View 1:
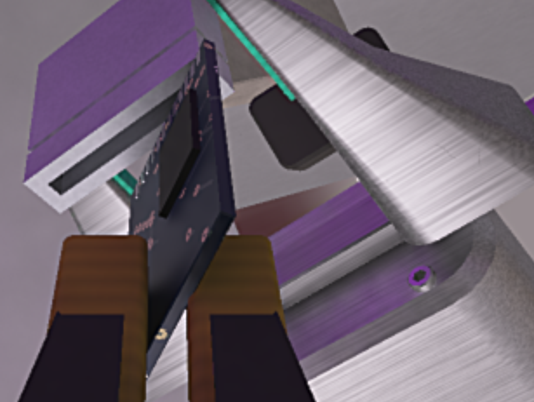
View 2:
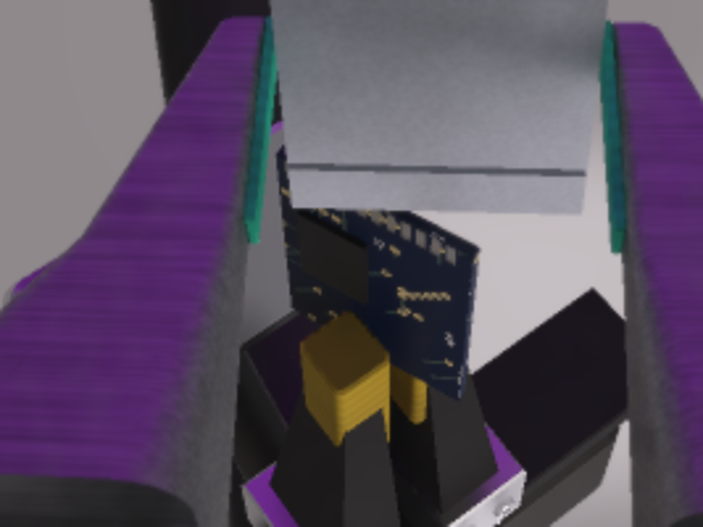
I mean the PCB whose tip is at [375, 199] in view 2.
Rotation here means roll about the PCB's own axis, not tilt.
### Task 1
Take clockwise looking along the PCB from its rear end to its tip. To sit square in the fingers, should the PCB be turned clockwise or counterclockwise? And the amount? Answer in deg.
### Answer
22° counterclockwise
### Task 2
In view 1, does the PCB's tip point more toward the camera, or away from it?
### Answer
Away
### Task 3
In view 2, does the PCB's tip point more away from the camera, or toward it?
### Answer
Toward
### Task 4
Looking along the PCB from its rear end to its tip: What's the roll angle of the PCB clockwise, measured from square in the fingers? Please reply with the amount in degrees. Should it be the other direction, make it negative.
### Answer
22
